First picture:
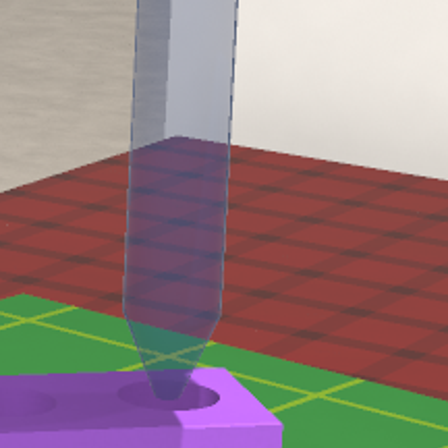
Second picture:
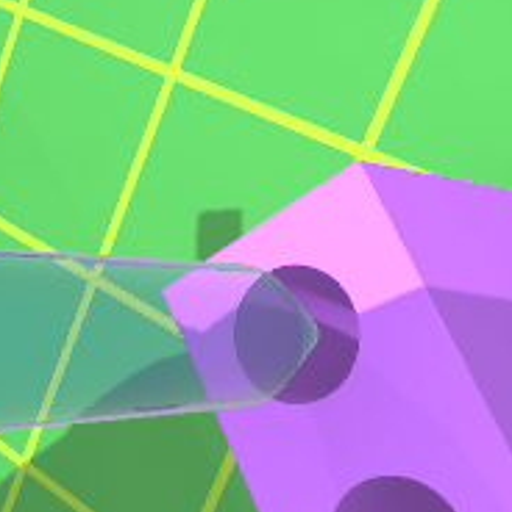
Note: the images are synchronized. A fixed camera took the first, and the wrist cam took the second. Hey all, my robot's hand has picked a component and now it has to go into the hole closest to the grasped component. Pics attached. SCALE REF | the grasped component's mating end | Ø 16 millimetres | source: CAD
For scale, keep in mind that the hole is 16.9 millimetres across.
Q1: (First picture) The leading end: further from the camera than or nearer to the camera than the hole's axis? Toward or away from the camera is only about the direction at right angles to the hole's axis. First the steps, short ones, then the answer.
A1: The first picture: leading end at [167, 396], hole at [168, 395]
The second picture: leading end at [303, 334], hole at [294, 334]
Let g be the gap along the axis, d the offset away from the first picture's camera, and s the offset to the right in the first picture
s ≈ -0.2 mm
In the first picture it looks -0.2 mm out along the axis: 0.96 g + 0.29 d = -0.2
In the second picture it looks -1.1 mm out along the axis: 0.5 g + 0.86 d + 0.14 s = -1.1
Solving: g = 0.2 mm, d = -1.4 mm
Answer: Nearer
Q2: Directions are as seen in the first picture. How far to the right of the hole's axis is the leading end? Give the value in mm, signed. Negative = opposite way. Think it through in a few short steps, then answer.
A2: Leading end at [167, 396], hole at [168, 395]
Gap along the axis ≈ 0.2 mm
Pushed straight in, it lands at [167, 397]
Its miss has a component of 1.2 px to the left
Scale that way ≈ 6.13 px/mm
Offset = 1.2 / 6.13 = 0.2 mm
Answer: -0.2
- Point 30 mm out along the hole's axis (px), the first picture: [177, 217]
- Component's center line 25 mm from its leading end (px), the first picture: [174, 248]
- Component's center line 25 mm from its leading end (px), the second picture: [181, 336]
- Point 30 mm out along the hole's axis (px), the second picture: [143, 337]
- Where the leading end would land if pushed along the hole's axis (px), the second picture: [304, 334]
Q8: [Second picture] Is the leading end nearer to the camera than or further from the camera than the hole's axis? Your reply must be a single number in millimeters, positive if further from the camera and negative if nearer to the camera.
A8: -1.3
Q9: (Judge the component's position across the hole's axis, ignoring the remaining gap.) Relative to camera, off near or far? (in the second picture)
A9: Near
